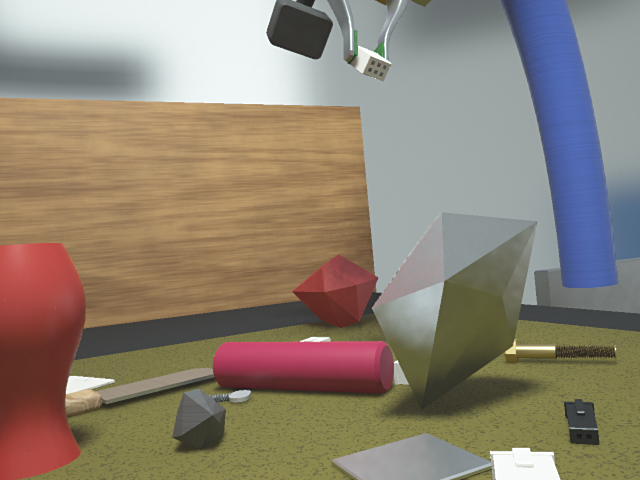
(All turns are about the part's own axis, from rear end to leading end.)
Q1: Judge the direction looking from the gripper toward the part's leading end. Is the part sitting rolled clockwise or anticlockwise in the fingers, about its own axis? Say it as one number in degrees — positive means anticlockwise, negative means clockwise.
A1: 0
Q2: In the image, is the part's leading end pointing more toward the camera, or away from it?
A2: toward
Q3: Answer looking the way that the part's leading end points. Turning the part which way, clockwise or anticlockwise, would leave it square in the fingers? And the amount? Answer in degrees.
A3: 0 degrees
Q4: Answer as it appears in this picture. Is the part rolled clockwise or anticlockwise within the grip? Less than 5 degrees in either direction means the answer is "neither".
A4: neither
